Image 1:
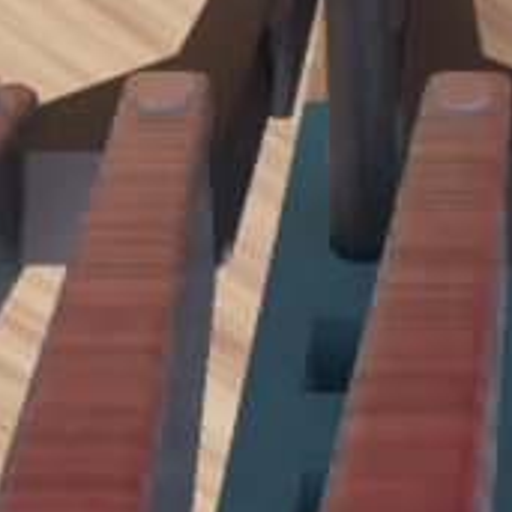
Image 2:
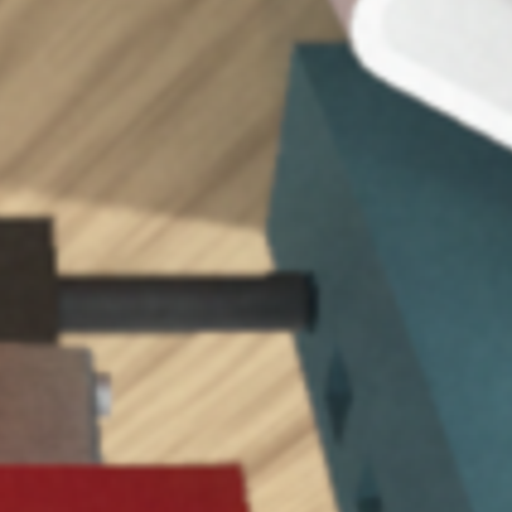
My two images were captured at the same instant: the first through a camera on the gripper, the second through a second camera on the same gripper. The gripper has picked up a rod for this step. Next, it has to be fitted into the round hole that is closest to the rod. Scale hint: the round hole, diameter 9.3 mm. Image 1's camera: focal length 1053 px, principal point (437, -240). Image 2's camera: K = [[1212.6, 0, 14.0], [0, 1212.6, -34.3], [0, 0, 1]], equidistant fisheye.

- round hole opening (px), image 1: (364, 238)
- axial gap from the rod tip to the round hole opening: 1.0 mm
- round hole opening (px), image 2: (310, 302)
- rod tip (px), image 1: (364, 230)
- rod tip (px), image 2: (303, 301)
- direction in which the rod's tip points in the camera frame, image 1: [0.00, 0.97, 0.26]
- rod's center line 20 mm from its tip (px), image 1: (361, 94)
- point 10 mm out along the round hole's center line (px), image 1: (363, 171)
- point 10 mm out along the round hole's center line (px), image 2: (241, 304)
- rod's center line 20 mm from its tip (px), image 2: (163, 303)
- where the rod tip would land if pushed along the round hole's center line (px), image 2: (310, 301)

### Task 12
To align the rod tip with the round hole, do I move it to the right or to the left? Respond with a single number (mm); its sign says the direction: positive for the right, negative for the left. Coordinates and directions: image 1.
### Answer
0.0
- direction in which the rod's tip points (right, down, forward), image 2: [1.00, 0.02, 0.00]
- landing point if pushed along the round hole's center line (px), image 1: (364, 236)
